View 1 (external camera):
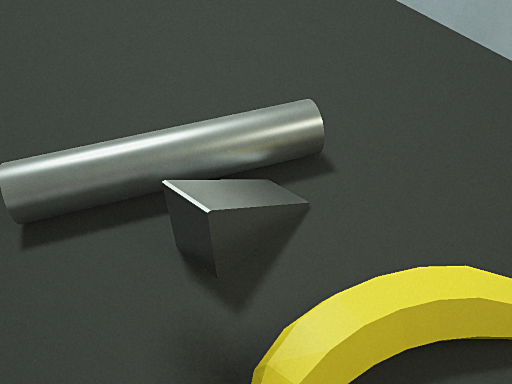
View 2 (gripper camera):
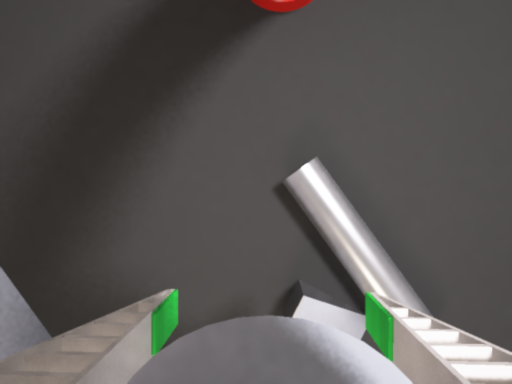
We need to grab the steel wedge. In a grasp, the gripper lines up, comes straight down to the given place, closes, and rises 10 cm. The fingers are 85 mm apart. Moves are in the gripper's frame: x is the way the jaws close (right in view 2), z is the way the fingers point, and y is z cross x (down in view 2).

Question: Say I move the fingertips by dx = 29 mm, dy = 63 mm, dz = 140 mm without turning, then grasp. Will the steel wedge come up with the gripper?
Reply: No.
